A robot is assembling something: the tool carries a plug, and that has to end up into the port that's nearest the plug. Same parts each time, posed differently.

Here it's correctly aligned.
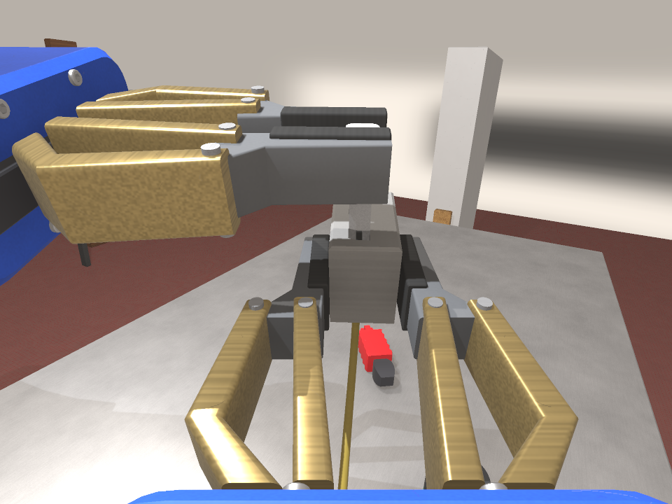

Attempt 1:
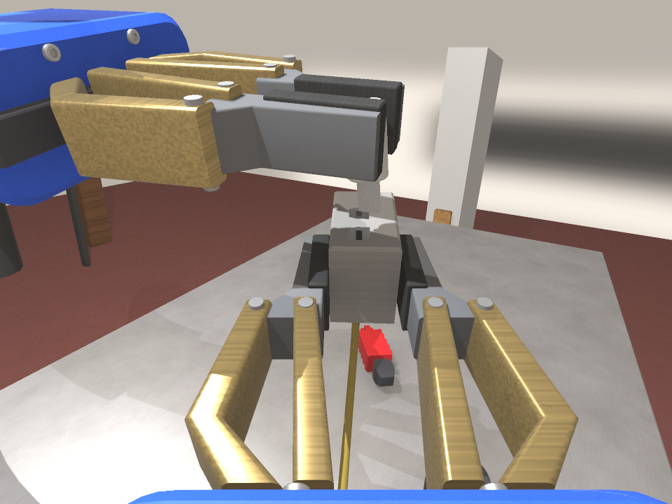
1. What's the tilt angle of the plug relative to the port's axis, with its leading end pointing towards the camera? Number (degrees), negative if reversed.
-0.5
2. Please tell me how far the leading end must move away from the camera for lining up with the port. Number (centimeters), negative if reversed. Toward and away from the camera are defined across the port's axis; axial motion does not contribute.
0.08
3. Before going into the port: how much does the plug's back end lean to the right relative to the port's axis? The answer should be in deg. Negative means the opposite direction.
-5.7
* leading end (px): (369, 206)
